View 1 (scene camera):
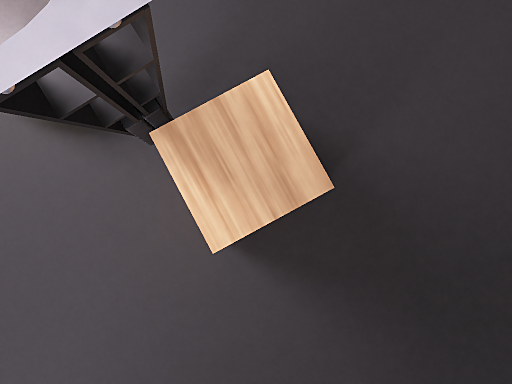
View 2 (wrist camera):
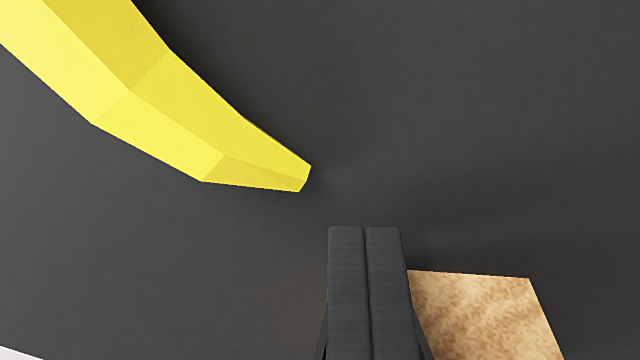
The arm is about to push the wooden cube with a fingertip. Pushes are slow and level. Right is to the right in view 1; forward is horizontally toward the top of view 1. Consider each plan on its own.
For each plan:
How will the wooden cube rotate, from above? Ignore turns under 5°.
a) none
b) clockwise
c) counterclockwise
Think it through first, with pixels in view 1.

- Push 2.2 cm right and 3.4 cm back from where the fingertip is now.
Center of mass: (243, 169)
Path: (156, 123) to (192, 180)
Looking along the push, its line passes 2.9 cm right of the center of mass.
Pushing on the right turns it counterclockwise.
Answer: c

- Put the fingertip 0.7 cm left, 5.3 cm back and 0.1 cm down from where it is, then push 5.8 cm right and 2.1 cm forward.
Center of mass: (243, 169)
Path: (142, 211) to (239, 175)
The line of the push goes through the center of mass.
That leaves almost no lever to turn it.
Answer: a

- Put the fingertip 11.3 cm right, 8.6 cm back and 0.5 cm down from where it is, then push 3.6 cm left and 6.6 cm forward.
Center of mass: (243, 169)
Path: (344, 267) to (284, 158)
Looking along the push, its line passes 2.6 cm right of the center of mass.
Pushing on the right turns it counterclockwise.
Answer: c

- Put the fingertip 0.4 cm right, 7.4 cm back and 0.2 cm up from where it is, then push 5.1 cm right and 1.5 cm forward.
Center of mass: (243, 169)
Path: (159, 248) to (247, 222)
Looking along the push, its line passes 2.8 cm right of the center of mass.
Pushing on the right turns it counterclockwise.
Answer: c
